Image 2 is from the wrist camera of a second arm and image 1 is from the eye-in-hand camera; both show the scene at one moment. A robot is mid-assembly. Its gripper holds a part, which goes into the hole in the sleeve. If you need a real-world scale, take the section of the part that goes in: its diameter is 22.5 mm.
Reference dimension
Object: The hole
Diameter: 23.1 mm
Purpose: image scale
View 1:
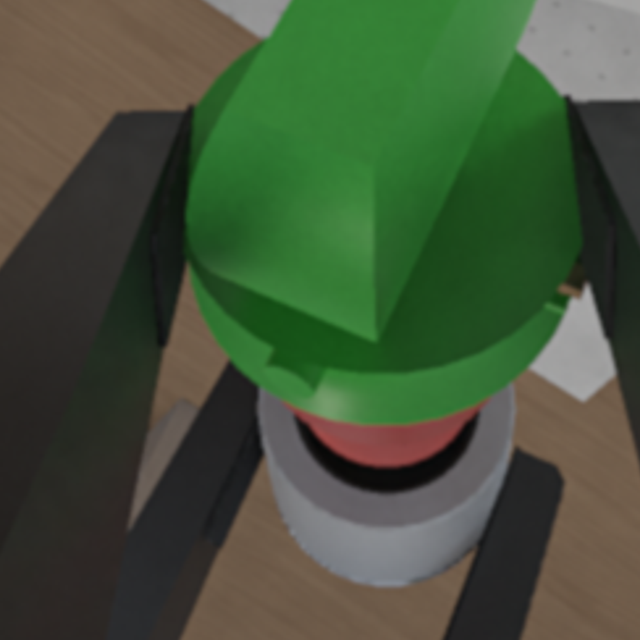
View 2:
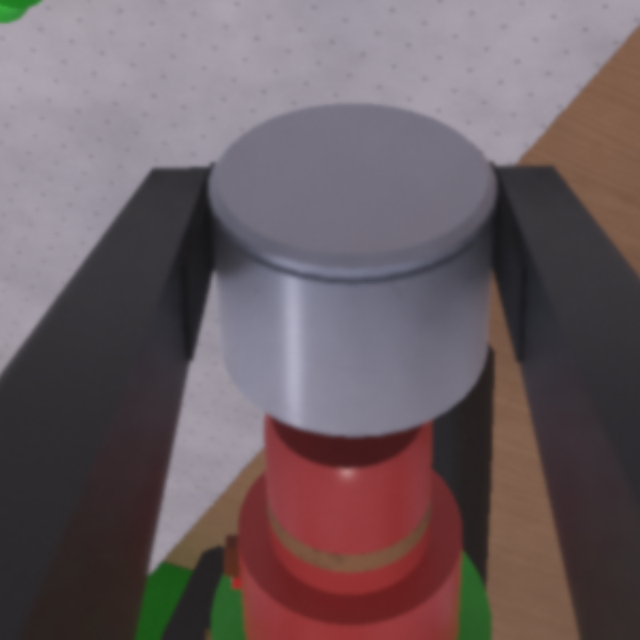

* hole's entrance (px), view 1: x=386, y=399
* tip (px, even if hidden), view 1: x=386, y=383
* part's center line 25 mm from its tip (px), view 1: x=383, y=296
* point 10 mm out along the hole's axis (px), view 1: x=385, y=369
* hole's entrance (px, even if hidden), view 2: x=353, y=337
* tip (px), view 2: x=347, y=408
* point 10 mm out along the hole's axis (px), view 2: x=353, y=396
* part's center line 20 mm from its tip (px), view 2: x=349, y=516
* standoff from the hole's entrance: 10.4 mm
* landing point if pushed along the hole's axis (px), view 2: x=346, y=347
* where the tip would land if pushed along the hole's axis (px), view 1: x=386, y=414

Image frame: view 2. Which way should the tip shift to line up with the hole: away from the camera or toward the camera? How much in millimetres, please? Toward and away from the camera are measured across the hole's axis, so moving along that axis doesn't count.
1.9 mm away

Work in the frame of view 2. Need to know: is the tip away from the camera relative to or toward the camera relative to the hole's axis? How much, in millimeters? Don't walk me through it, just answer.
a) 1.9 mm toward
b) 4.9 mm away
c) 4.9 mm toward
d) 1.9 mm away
a

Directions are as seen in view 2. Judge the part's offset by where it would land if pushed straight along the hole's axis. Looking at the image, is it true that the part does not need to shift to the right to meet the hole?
No

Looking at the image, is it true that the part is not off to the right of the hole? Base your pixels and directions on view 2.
Yes

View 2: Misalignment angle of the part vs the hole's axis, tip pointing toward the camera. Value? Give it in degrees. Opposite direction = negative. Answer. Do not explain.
0
